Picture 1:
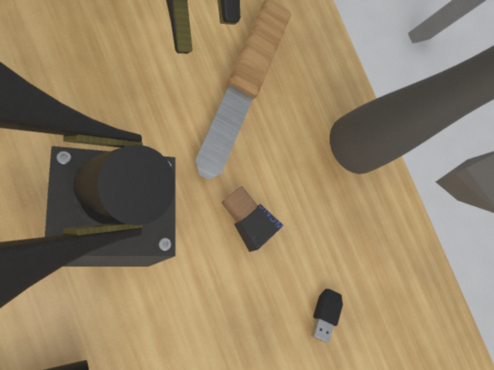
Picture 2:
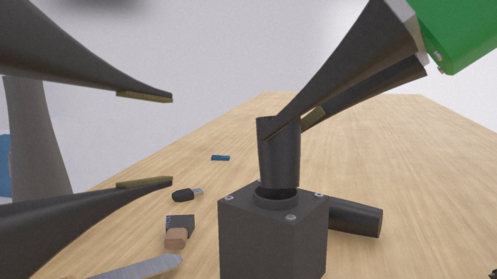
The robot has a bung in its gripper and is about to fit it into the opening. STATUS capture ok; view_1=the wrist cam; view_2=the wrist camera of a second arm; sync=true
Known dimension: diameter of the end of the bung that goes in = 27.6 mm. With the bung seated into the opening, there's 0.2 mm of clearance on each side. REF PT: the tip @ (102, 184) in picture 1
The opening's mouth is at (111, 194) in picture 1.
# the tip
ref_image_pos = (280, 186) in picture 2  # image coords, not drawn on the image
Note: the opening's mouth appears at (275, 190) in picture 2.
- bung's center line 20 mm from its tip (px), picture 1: (116, 184)
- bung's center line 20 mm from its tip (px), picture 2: (279, 155)
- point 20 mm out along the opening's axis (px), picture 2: (276, 162)
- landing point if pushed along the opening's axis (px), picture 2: (279, 194)
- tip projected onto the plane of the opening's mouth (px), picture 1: (100, 187)
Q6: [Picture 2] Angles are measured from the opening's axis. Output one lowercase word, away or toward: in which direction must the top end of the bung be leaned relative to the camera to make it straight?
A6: toward
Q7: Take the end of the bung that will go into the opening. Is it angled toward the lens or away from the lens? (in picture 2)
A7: Toward the lens
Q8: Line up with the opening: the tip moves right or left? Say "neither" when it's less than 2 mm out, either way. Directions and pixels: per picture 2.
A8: left
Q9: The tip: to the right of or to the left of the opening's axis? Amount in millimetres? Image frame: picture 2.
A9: 2.7 mm right
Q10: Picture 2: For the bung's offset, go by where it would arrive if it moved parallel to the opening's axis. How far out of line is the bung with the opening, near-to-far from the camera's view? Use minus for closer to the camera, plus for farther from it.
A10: -4.9 mm
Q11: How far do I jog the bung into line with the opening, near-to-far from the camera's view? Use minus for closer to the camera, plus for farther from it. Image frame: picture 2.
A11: +4.9 mm
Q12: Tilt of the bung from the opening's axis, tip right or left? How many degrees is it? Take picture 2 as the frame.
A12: 2° right
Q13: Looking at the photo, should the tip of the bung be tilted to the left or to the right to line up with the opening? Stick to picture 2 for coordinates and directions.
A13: To the left.
